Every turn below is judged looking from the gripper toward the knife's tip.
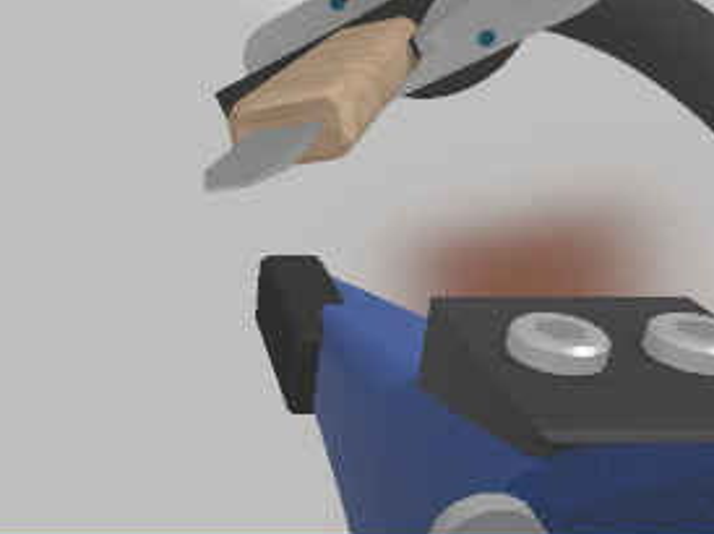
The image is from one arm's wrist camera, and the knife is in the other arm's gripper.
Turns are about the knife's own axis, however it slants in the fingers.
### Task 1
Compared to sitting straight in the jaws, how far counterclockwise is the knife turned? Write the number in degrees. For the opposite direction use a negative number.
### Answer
15.8
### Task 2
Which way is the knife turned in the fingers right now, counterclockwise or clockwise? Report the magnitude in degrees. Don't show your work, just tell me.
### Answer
counterclockwise, 15.8°
